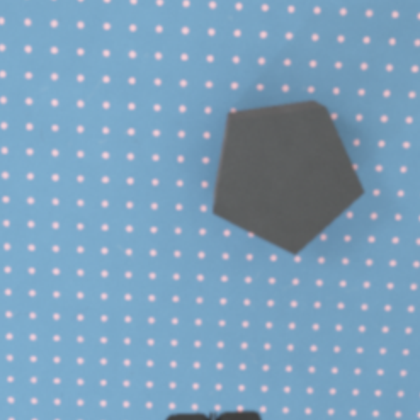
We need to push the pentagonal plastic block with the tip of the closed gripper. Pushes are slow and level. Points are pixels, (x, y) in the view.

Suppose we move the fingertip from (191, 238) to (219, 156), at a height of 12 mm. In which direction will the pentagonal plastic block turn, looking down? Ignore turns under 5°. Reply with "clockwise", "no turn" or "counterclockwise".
clockwise
